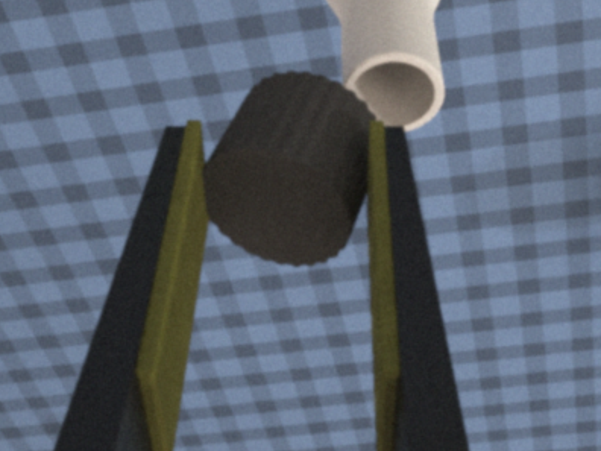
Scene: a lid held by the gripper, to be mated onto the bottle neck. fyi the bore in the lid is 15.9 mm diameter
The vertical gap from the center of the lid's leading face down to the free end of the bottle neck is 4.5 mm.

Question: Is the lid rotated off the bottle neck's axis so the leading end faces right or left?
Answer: Right

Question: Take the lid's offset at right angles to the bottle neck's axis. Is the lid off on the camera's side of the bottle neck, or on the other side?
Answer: the other side
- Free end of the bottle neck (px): [393, 95]
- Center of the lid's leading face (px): [312, 129]
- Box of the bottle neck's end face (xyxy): [342, 54, 444, 134]
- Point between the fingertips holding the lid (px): [287, 166]
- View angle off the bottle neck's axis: 38.4°
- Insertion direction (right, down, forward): [0.01, -0.57, 0.82]
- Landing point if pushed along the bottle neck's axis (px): [312, 110]
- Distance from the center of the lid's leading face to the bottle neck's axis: 12 mm
